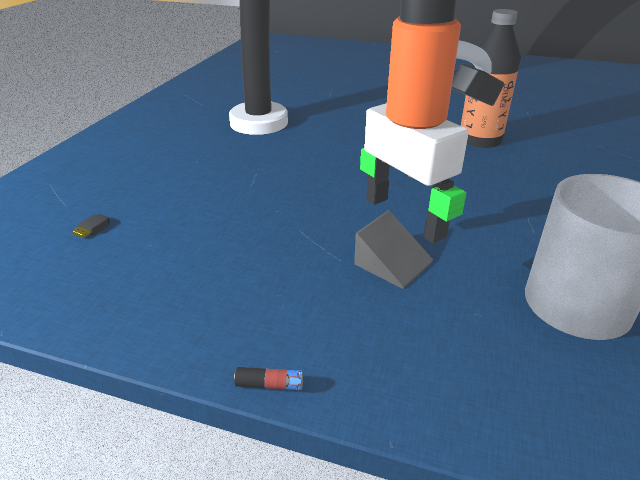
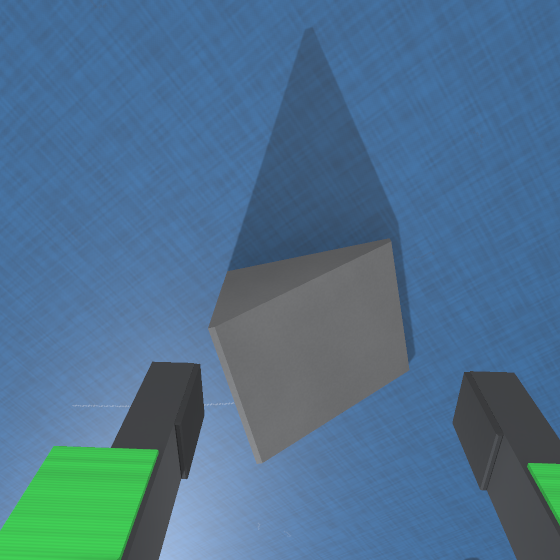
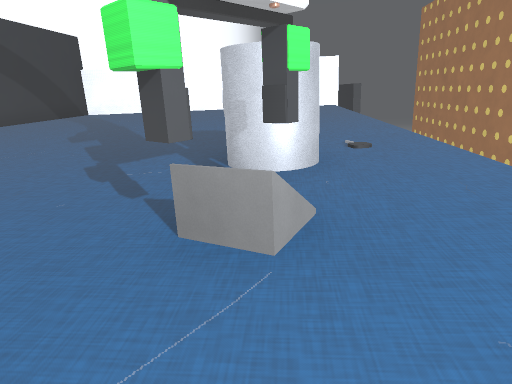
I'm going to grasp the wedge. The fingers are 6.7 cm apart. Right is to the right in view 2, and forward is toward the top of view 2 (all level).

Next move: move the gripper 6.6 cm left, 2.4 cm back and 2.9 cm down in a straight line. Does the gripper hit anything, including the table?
Yes
